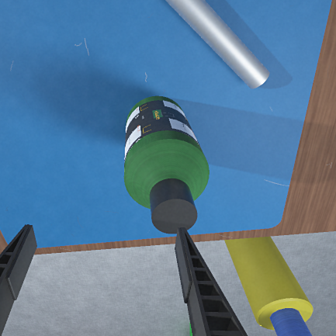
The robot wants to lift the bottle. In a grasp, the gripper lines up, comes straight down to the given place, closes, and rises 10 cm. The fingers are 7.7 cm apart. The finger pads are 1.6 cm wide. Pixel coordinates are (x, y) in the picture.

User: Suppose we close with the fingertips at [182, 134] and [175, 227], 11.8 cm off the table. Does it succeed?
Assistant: Yes.
